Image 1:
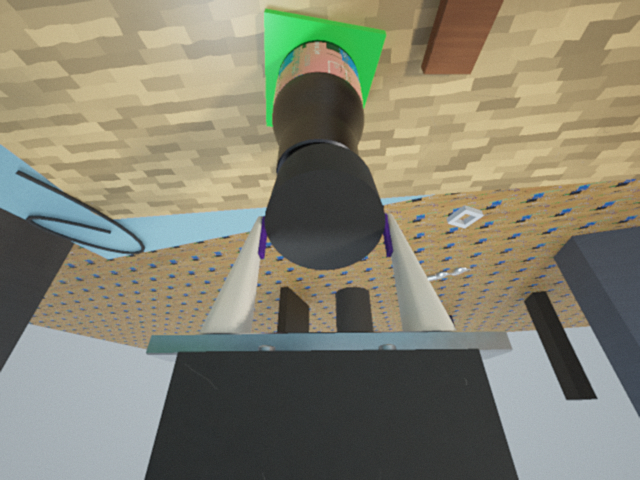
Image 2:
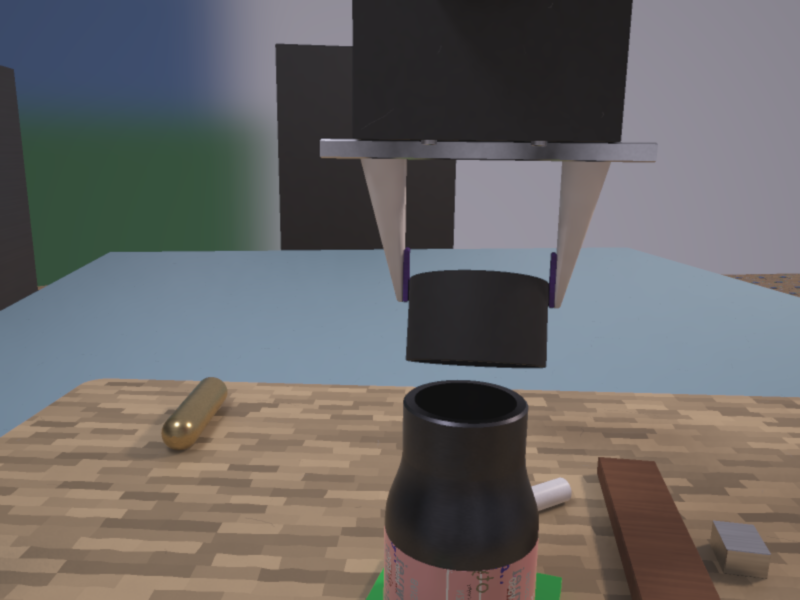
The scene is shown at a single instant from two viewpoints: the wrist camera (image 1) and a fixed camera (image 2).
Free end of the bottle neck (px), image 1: x=318, y=176
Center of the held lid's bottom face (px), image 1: x=324, y=193
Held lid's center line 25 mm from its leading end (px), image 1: x=324, y=222
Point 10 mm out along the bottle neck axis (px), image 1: x=318, y=190
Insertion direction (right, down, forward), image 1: [0.00, -0.84, 0.54]
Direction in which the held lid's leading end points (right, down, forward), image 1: [0.01, -0.61, 0.79]
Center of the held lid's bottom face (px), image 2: x=475, y=364
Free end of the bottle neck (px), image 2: x=465, y=399
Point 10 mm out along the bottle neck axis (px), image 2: x=466, y=372
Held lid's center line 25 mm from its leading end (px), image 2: x=477, y=291
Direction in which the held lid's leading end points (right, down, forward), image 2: [-0.06, 0.99, -0.13]
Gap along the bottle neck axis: 13 mm
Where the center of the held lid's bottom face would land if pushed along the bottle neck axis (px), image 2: x=473, y=399
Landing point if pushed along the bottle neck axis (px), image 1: x=323, y=174

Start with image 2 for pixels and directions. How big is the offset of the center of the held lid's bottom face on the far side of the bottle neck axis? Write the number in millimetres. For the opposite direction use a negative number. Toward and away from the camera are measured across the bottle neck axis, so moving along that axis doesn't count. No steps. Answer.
1

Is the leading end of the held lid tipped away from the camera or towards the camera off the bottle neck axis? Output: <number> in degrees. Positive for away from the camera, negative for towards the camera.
-20

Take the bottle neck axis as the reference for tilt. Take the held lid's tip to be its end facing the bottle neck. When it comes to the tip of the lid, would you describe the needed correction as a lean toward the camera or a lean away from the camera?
Away
